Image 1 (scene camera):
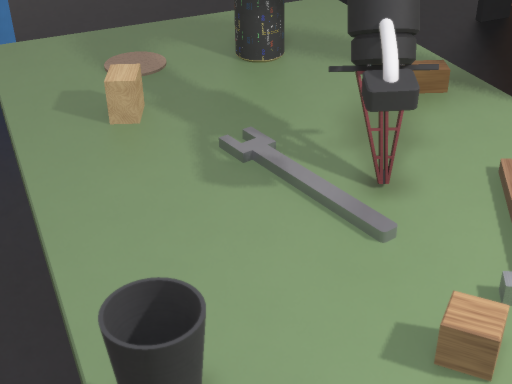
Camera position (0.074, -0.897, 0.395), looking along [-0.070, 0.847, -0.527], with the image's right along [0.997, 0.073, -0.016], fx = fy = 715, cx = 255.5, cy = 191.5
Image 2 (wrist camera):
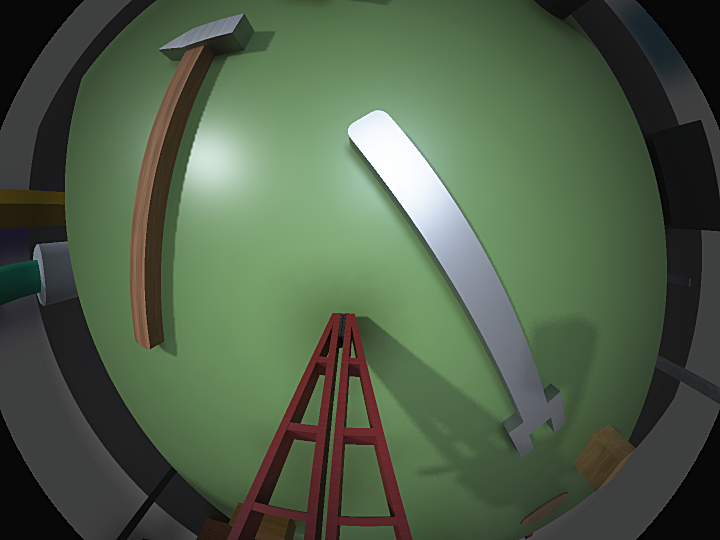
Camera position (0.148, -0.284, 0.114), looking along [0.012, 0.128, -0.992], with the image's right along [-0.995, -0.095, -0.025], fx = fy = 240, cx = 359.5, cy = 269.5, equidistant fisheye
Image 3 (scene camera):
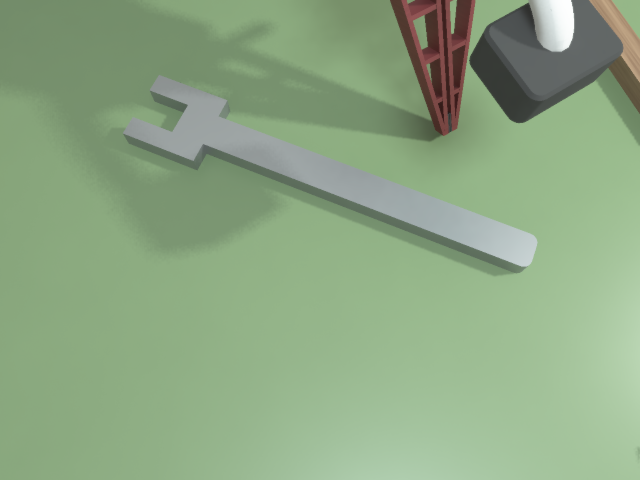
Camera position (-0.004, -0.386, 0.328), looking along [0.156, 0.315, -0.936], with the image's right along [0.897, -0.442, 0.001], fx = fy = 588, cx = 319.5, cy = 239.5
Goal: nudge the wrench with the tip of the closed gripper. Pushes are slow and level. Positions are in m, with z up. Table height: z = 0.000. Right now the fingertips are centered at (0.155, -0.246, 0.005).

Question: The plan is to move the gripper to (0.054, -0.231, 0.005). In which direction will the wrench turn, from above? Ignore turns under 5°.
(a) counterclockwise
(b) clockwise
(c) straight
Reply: c
